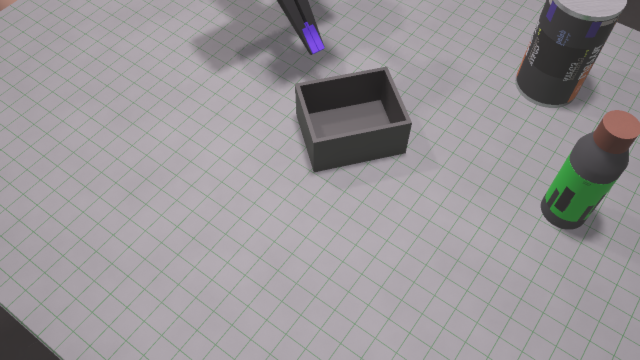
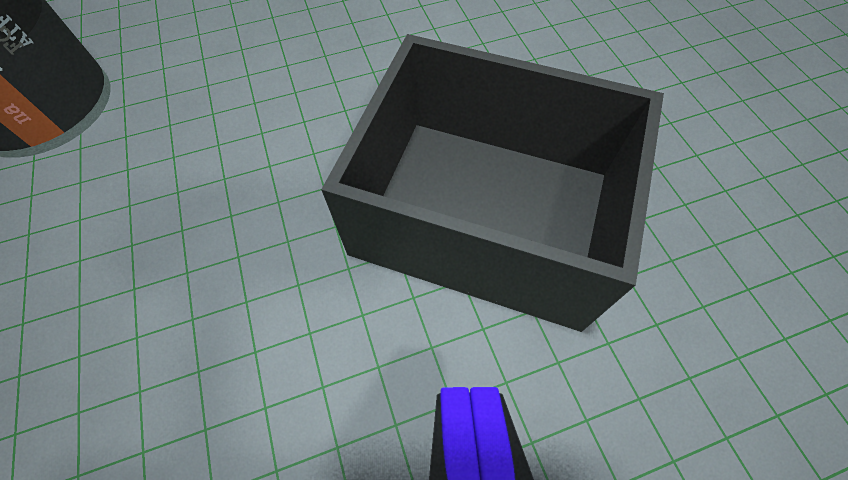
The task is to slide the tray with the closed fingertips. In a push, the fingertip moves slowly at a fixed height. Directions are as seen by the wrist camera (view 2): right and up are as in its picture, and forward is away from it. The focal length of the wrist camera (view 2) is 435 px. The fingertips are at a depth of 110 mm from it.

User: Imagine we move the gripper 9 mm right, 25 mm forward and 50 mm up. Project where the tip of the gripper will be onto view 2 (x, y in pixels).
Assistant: (490, 209)

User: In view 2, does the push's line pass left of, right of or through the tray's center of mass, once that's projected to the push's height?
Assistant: Through it

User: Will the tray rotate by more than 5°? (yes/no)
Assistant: no
